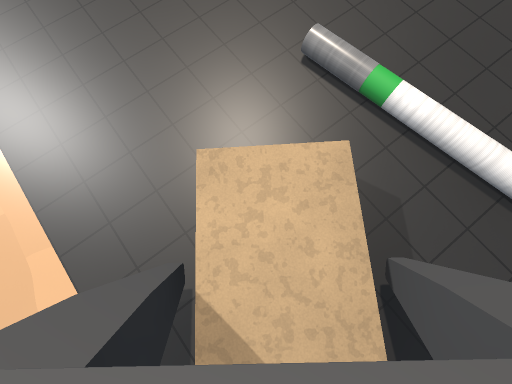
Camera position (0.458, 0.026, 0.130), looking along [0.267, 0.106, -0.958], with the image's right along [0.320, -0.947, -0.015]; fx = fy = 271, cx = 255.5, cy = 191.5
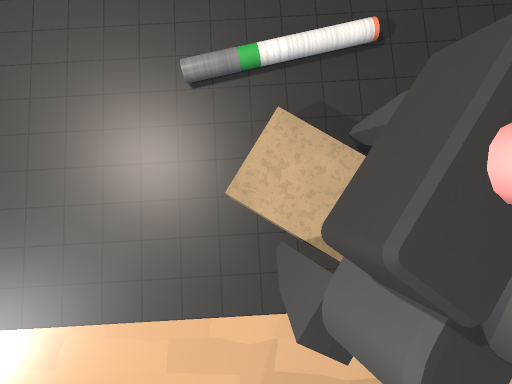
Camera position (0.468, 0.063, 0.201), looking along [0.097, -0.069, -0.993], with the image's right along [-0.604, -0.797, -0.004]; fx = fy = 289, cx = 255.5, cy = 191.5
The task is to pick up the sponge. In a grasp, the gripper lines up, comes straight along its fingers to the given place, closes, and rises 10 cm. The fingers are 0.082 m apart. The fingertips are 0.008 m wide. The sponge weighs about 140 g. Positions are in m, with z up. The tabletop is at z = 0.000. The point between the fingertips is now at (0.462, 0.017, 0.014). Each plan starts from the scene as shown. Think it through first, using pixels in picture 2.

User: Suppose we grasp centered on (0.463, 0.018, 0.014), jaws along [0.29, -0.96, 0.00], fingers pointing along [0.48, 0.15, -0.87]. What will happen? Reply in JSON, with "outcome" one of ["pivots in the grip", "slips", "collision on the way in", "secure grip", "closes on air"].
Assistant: Open fingertips: (280, 241) and (351, 140)
Their height above the table: 0.014 m
Way in: clear.
The fingers overlap it by 0.018 m from their tips.
Width at the pads: 0.064 m
Once gripped, the pads press on it about 5° from head-on.
Weight: about 140 g
Center of mass: (316, 191)
The pads can hold that.
Answer: {"outcome": "secure grip"}

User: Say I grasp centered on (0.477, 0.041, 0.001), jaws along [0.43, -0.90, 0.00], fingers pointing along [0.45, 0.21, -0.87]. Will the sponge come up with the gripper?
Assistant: Open fingertips: (247, 249) and (301, 145)
Their height above the table: 0.001 m
Way in: a finger hits the sponge at (334, 146).
Answer: No.

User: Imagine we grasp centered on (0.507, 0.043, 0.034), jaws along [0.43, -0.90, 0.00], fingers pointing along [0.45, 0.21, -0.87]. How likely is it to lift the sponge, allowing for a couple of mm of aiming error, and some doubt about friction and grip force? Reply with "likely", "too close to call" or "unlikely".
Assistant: Open fingertips: (212, 214) and (277, 94)
Their height above the table: 0.034 m
Way in: clear.
Between the pads: nothing. They close 0.005 m short of it.
Answer: unlikely

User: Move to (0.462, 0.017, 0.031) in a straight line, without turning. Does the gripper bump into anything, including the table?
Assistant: Path of the gripper's tip: (319, 190) to (325, 186)
Height above the table: 0.014 m to 0.031 m
Nothing is in the way.
Answer: No.

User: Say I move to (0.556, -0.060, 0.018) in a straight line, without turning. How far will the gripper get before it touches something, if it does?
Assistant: Path of the gripper's tip: (319, 190) to (323, 14)
Height above the table: 0.014 m to 0.018 m
After 0.009 m, a finger hits the sponge at (281, 227).
Answer: About 0.009 m

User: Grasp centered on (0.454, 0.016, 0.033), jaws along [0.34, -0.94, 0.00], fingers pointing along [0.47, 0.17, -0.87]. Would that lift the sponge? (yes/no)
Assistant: Open fingertips: (300, 256) and (372, 139)
Their height above the table: 0.033 m
Way in: clear.
Between the pads: nothing. They close 0.004 m short of it.
Answer: no
